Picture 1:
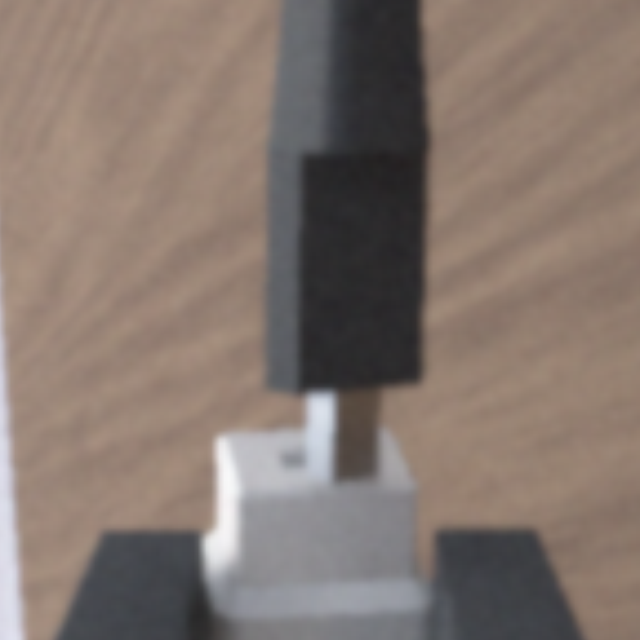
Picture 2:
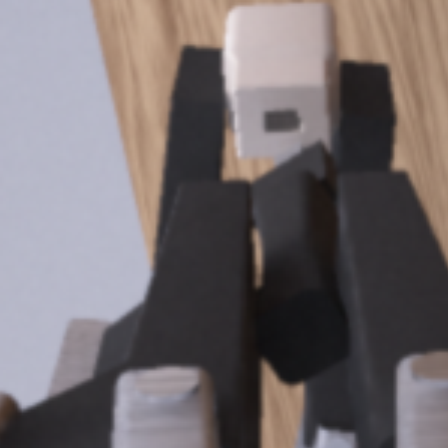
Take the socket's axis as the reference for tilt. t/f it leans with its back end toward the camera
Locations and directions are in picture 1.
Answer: false
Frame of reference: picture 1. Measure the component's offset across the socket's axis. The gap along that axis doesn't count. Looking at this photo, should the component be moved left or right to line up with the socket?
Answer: It should be moved left.
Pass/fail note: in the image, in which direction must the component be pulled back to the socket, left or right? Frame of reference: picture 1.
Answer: Left
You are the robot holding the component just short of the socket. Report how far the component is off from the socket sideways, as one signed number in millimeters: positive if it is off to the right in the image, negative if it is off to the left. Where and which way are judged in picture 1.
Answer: +2 mm
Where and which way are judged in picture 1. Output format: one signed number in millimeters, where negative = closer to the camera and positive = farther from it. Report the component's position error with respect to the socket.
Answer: -5
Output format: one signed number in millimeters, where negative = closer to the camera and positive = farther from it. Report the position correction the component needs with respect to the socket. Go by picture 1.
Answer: 5
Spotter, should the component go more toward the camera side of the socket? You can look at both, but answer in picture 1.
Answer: No
